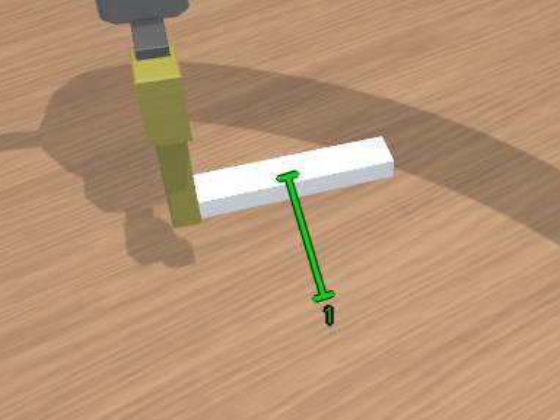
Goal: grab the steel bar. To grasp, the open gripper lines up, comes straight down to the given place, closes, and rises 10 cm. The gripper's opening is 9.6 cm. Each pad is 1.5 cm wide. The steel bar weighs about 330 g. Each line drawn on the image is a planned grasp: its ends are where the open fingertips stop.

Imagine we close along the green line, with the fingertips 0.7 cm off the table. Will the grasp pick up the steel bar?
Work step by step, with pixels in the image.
Open fingertips: (287, 176) and (323, 296)
Way in: a finger hits the steel bar at (274, 158).
Answer: No
